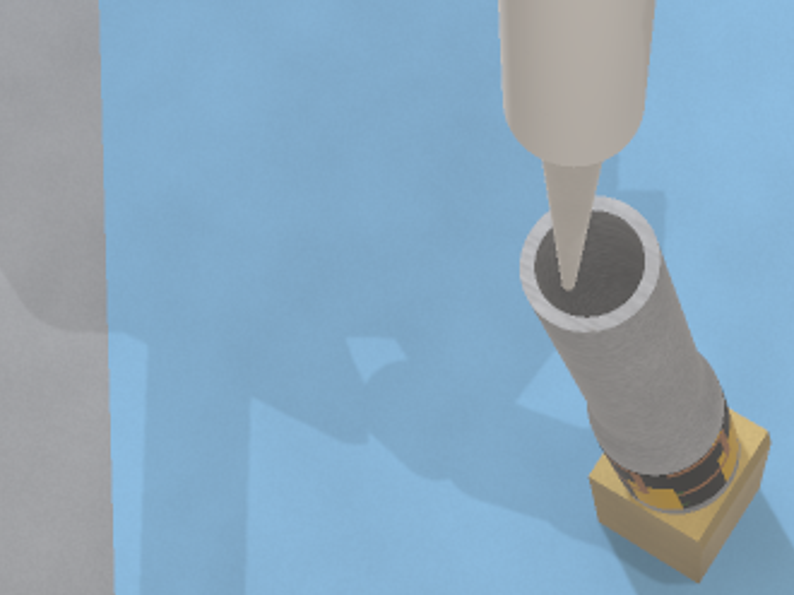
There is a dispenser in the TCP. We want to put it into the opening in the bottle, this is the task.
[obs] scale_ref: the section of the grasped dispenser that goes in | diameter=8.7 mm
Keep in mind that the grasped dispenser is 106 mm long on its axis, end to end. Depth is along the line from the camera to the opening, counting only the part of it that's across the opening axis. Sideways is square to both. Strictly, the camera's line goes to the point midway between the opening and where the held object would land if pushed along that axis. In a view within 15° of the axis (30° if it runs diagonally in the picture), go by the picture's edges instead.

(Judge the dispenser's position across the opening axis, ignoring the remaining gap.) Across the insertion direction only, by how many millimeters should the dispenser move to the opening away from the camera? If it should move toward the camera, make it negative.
+4 mm
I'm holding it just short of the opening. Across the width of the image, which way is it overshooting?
To the left.
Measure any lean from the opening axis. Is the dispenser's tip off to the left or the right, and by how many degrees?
The left, 10°
